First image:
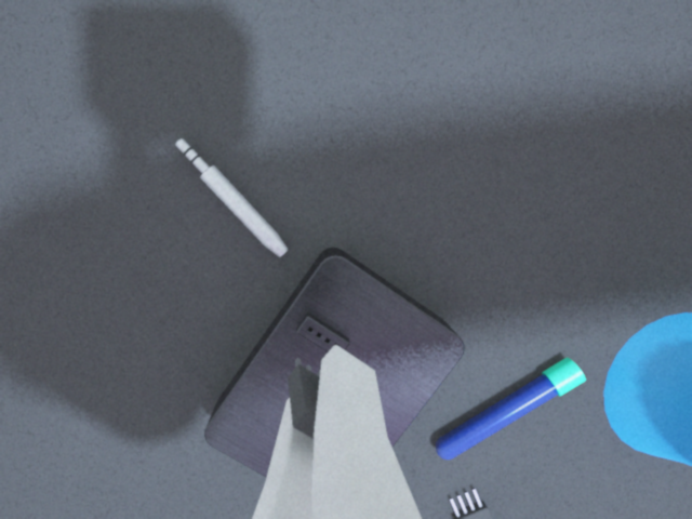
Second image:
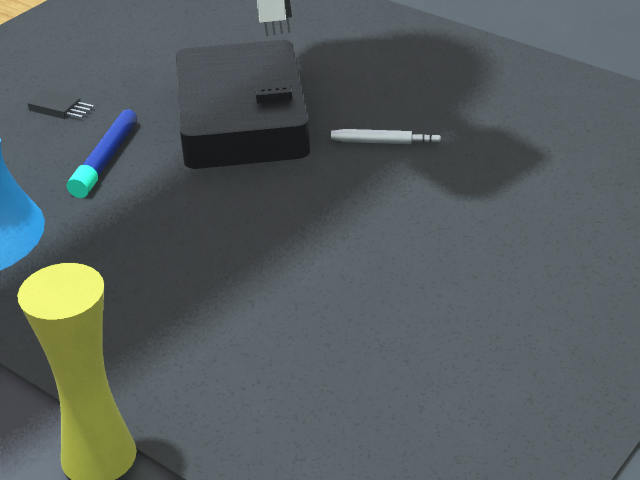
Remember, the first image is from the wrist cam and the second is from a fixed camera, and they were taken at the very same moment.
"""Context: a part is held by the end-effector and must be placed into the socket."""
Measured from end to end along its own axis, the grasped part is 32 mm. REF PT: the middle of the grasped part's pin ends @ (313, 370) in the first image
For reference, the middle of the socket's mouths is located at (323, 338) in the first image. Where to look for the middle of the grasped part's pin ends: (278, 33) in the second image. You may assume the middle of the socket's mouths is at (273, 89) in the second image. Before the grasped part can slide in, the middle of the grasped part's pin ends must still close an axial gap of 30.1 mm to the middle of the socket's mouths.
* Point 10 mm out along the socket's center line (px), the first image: (324, 349)
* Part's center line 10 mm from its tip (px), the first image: (317, 386)
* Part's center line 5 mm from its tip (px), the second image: (277, 24)
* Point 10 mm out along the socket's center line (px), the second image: (272, 71)
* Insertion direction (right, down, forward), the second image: [0.03, 0.77, 0.63]
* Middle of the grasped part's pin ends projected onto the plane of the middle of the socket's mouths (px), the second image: (281, 88)
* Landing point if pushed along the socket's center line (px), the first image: (313, 332)

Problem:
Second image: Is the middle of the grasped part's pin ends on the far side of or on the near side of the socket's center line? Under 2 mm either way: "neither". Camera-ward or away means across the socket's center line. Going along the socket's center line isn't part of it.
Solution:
neither

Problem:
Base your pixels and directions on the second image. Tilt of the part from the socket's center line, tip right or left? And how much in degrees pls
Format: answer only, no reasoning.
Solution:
4° right

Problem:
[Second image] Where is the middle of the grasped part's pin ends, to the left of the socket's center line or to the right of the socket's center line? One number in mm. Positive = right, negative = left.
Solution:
4.0

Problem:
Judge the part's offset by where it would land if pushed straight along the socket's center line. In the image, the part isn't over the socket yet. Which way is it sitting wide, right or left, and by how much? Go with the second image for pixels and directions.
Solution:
Right, 4.0 mm

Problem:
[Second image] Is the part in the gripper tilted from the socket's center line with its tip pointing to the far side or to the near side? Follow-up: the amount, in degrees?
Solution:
4° to the far side
